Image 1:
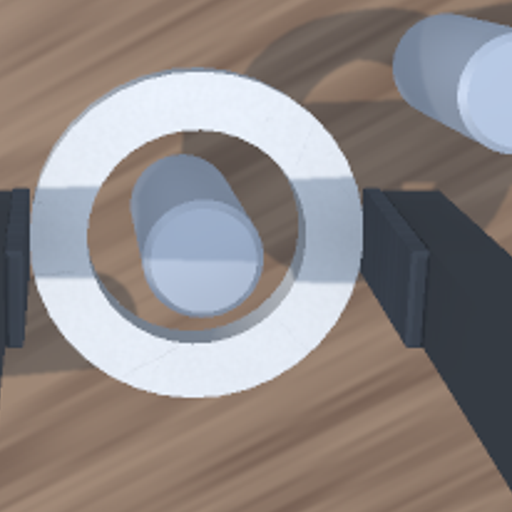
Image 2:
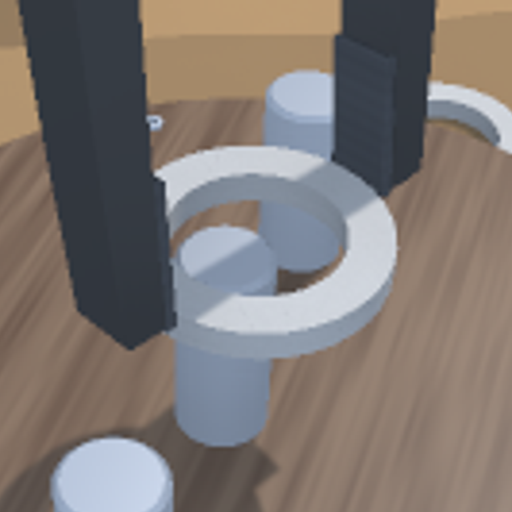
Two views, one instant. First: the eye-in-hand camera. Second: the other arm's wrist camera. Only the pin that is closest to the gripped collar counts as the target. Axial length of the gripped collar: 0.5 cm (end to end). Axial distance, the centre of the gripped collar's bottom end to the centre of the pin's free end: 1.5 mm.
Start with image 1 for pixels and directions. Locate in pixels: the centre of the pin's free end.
(203, 261)
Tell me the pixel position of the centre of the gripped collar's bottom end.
(192, 228)
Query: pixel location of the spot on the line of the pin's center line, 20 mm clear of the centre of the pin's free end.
(221, 305)
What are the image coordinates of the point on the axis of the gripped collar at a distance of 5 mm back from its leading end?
(196, 237)
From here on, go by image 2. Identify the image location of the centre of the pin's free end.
(226, 256)
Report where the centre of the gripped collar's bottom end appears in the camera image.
(255, 259)
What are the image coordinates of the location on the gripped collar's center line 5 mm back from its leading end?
(256, 233)
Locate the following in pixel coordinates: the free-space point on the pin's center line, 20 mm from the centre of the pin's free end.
(229, 148)
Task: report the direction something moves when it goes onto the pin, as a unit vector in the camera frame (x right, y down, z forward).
[-0.04, 0.70, 0.71]
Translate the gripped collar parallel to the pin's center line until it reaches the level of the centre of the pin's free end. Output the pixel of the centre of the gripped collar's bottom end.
(255, 266)
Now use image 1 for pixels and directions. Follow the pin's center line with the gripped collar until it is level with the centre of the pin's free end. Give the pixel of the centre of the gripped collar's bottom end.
(191, 225)
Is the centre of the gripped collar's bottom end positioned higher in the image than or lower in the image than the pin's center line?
higher
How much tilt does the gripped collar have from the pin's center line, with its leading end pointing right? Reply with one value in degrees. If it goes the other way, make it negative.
0
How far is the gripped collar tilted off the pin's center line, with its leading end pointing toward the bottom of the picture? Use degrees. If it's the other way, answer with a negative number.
0
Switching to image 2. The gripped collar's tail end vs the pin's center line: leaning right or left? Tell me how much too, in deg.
0°
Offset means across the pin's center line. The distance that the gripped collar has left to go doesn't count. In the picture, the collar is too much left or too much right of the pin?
Too much right
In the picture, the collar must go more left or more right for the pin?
More left
